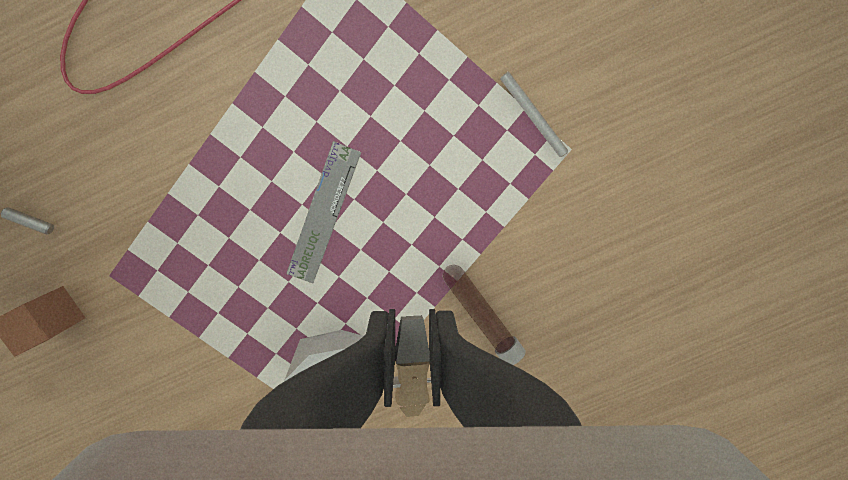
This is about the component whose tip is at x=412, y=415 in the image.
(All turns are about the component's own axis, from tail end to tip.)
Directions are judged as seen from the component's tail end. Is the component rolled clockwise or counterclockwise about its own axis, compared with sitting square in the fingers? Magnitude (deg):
9.6 deg counterclockwise
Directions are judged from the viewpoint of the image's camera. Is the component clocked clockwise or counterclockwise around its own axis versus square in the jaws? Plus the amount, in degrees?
9.6 deg counterclockwise
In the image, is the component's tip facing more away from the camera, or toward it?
Away
